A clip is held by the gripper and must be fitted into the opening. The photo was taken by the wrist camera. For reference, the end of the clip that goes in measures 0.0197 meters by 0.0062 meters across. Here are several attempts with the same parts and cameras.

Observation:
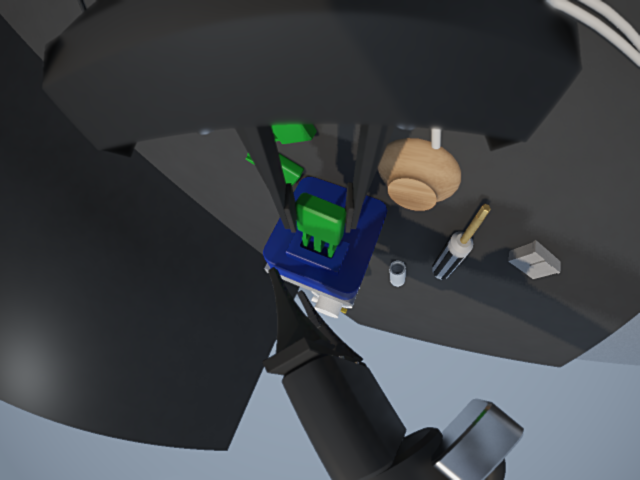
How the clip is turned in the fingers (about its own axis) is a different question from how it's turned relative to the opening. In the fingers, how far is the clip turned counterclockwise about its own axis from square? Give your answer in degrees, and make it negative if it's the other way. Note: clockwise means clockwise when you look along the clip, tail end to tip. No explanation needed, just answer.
-25
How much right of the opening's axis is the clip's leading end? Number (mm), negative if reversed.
+1
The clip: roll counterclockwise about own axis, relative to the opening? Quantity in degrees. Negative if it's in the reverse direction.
-3
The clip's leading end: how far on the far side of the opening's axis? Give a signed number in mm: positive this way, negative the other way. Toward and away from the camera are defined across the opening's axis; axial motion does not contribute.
-2
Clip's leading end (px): (319, 246)
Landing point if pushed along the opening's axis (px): (319, 249)

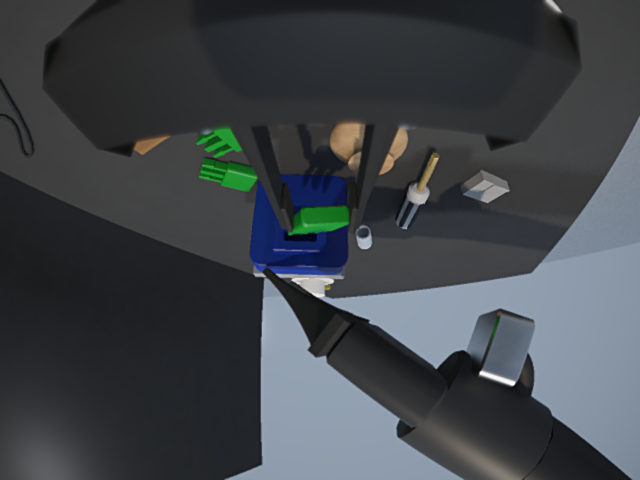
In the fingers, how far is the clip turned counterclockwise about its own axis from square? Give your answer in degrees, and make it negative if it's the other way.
+7
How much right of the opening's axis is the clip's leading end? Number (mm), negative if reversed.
+1
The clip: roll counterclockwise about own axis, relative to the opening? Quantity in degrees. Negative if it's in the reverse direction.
+10
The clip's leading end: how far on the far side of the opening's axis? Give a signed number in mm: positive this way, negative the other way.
-1
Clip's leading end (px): (302, 228)
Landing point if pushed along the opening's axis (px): (302, 237)

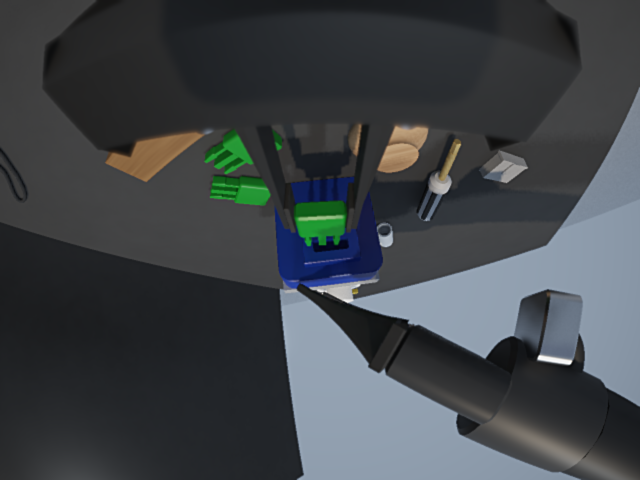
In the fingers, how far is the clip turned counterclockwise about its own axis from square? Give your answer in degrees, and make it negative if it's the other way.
+3
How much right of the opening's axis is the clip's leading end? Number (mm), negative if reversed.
-5
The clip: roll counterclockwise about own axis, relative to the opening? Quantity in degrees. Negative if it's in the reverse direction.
-4
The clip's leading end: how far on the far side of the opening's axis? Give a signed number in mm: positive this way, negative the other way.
+1
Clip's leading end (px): (322, 240)
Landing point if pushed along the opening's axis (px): (322, 242)

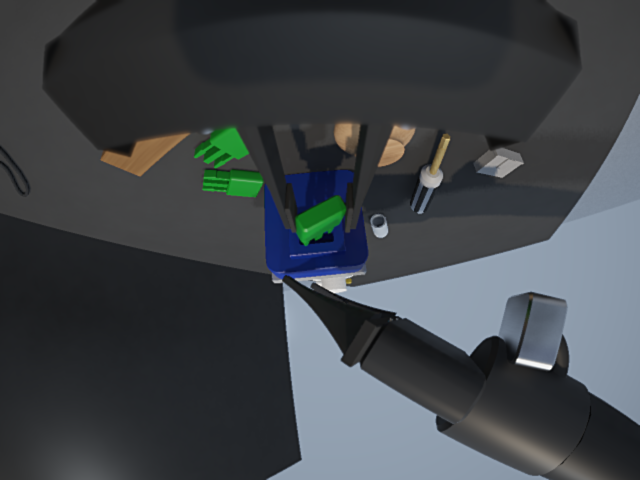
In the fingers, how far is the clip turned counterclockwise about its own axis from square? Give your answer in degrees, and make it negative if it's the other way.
+31
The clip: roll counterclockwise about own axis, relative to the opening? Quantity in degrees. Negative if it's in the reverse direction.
+25
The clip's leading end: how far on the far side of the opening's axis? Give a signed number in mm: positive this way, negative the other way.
0
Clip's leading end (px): (315, 234)
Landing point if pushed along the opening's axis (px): (316, 237)

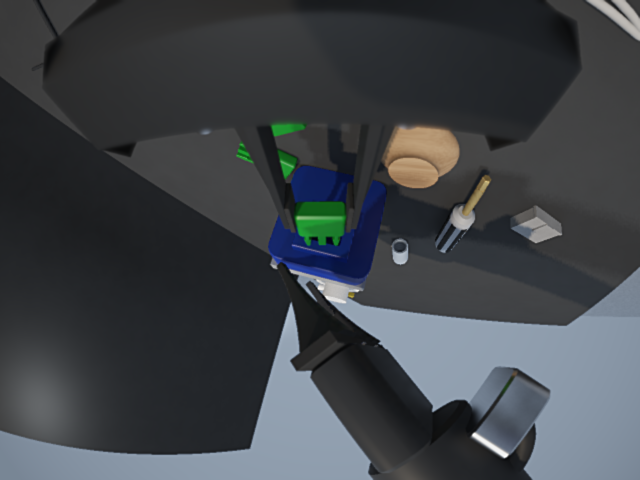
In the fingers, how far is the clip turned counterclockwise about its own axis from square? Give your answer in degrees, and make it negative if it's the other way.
0
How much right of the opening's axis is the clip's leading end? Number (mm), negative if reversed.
-1
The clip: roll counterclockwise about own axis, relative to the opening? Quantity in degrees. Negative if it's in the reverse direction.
+15
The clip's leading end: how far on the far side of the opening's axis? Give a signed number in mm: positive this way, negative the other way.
-2
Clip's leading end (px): (322, 240)
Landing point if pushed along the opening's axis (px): (322, 240)

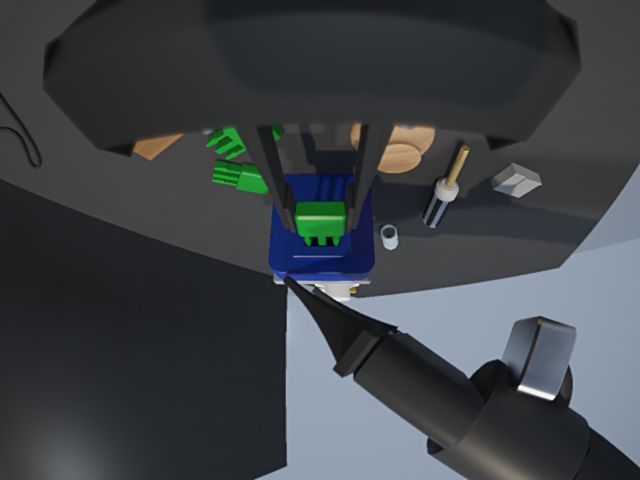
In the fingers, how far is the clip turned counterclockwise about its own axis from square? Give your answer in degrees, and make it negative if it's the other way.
0
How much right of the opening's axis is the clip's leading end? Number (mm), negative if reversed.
0
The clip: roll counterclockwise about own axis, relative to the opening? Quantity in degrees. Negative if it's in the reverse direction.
0
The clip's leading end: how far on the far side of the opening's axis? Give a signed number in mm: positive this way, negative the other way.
0
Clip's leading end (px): (322, 240)
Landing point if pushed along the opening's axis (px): (322, 240)

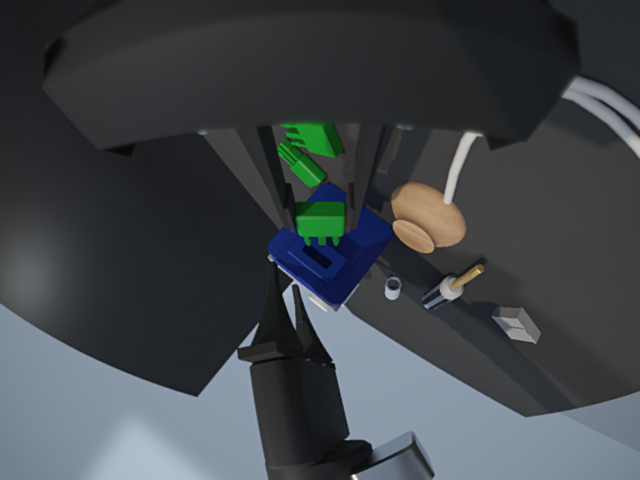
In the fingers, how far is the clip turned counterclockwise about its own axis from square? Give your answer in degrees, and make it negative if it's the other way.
0
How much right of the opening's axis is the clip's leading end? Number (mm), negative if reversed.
+3
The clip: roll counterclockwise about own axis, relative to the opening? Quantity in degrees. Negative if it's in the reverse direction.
+38
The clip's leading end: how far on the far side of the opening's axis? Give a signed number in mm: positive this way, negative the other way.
+4
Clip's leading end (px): (322, 240)
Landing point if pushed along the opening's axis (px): (321, 249)

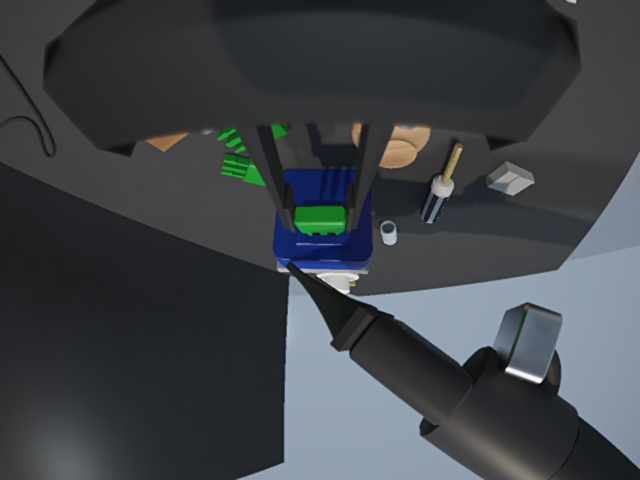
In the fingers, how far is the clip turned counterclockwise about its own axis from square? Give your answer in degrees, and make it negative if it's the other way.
0
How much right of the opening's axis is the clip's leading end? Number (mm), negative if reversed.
0
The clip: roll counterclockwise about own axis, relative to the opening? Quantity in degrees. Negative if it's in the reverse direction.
+1
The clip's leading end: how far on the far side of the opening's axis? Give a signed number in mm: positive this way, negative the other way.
-4
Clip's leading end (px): (324, 229)
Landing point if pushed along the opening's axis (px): (324, 235)
